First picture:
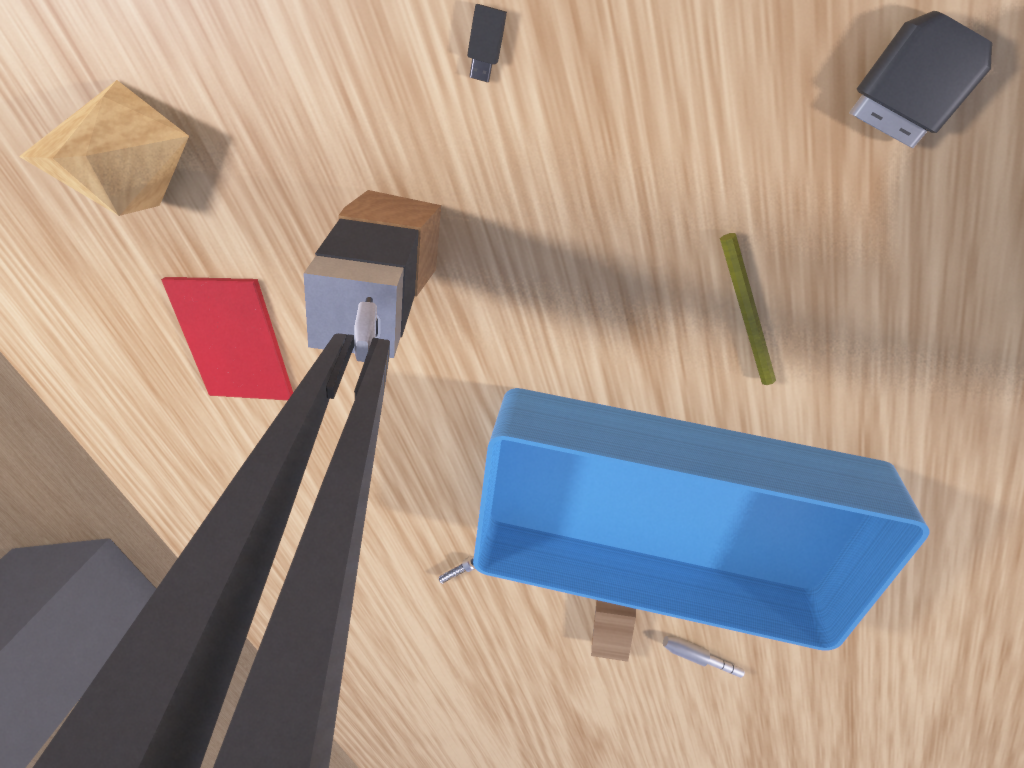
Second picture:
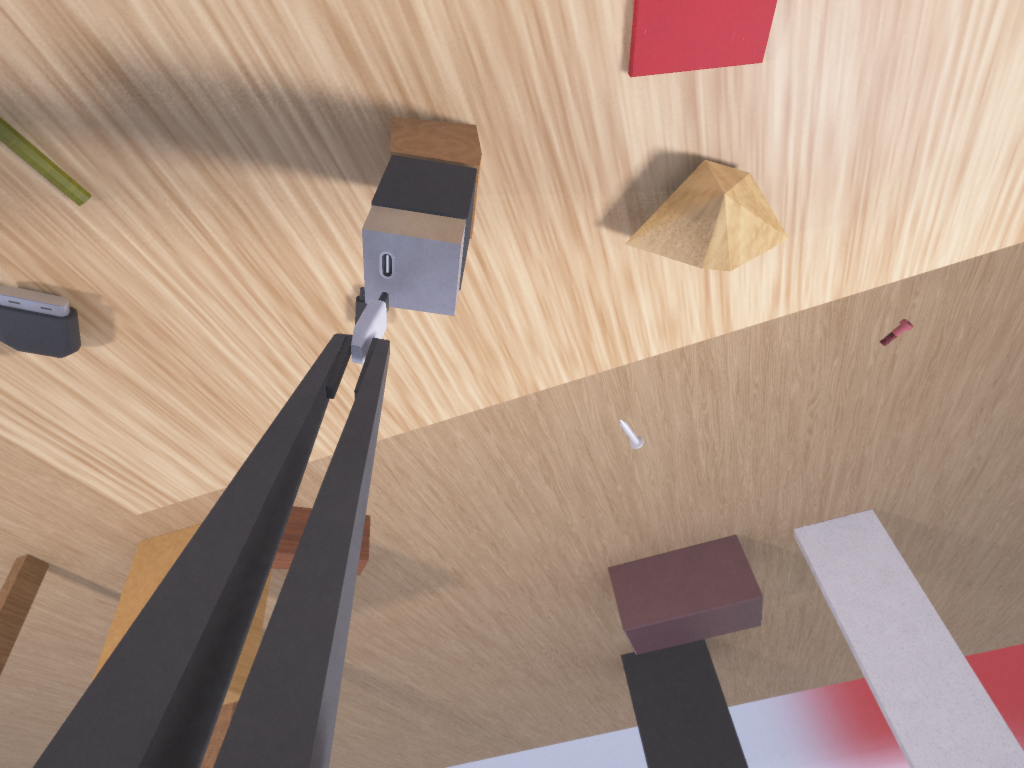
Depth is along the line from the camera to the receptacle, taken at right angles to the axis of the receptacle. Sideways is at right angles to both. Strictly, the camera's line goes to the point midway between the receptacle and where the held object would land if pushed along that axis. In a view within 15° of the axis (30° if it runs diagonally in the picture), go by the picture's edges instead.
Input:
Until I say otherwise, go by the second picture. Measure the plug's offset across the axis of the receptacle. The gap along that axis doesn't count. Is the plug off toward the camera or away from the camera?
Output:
away from the camera
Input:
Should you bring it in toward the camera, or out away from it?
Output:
In toward the camera
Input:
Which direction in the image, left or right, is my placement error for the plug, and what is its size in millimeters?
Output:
Right, 3.2 mm
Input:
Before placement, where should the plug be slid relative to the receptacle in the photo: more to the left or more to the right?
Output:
It should be slid more to the left.
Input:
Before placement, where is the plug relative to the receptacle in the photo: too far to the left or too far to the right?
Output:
It's too far to the right.
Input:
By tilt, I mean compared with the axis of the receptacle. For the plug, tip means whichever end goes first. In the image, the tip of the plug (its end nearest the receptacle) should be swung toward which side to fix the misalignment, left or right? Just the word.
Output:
left
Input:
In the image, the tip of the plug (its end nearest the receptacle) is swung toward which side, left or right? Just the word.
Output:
right
